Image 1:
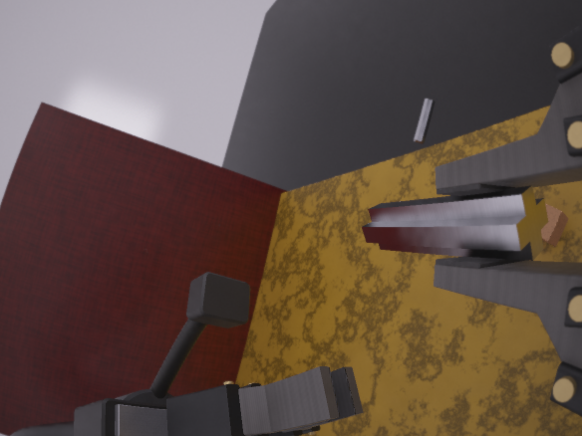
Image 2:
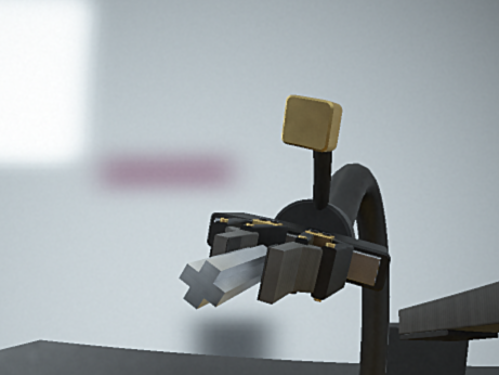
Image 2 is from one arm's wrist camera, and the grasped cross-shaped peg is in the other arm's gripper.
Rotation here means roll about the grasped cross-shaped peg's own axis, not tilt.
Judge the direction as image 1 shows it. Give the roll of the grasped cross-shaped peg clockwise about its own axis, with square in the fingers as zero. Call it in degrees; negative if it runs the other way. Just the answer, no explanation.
-22
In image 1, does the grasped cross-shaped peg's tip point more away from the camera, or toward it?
away
